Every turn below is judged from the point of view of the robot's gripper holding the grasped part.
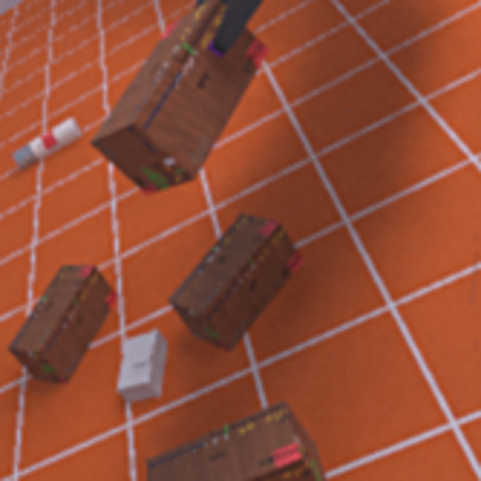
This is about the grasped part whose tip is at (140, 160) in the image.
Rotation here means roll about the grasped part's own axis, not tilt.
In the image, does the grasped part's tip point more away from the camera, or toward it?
toward

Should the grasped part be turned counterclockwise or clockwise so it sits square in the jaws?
clockwise
